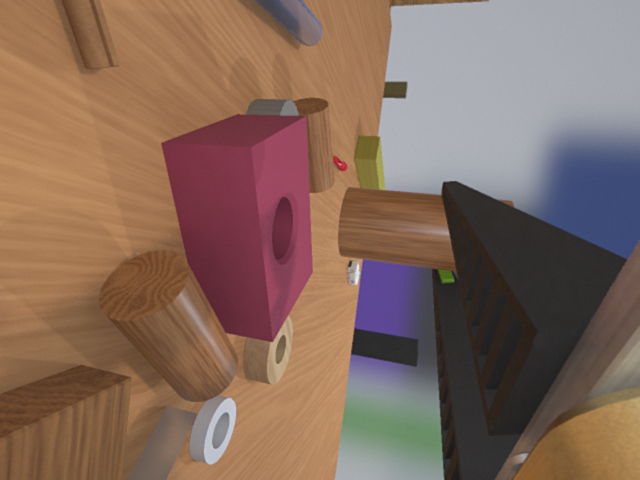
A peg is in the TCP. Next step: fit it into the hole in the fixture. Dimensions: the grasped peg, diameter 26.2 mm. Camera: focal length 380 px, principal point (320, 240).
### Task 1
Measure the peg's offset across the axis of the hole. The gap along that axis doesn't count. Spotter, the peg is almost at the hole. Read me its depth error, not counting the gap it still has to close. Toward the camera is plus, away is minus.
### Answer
+10.7 mm

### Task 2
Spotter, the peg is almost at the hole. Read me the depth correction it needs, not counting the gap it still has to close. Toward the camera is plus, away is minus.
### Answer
-10.7 mm

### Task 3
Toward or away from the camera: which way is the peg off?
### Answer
Toward the camera

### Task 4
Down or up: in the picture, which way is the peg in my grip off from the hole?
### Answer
up
